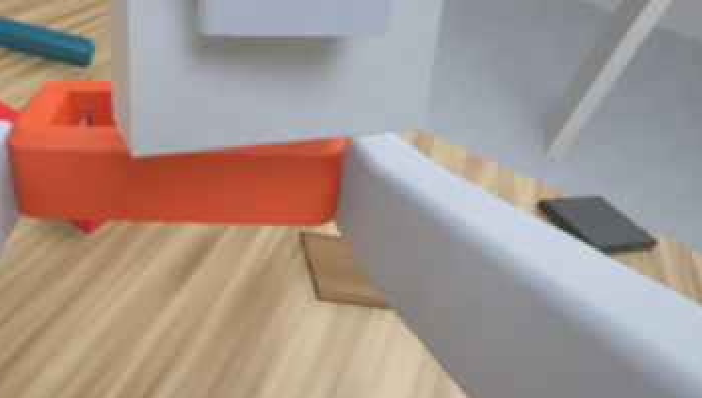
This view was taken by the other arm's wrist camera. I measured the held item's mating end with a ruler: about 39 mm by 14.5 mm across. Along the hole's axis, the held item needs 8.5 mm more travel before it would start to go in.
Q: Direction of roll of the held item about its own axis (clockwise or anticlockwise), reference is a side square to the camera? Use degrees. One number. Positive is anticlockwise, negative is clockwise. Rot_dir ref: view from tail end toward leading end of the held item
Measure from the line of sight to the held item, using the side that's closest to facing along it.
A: 23
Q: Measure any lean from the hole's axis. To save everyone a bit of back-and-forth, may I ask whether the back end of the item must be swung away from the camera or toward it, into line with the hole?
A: Toward
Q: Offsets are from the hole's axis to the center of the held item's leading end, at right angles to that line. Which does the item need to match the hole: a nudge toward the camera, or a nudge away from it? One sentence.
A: It needs a nudge away from the camera.
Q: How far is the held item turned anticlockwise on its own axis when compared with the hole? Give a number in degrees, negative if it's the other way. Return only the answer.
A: 18
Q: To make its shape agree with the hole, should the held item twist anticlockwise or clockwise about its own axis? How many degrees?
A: clockwise, 18 deg
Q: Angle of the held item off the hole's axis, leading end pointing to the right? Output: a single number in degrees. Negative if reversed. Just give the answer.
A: 0
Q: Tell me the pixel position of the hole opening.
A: (169, 109)
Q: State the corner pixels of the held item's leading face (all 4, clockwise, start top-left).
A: (112, 119), (365, 100), (422, 131), (131, 157)
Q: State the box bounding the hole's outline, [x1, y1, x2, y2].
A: [48, 90, 286, 130]
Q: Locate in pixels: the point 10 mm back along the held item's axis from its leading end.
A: (268, 52)
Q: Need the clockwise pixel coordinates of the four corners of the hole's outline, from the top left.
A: (67, 90), (279, 93), (286, 130), (48, 126)
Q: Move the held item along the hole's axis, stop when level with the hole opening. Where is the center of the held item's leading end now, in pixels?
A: (260, 178)
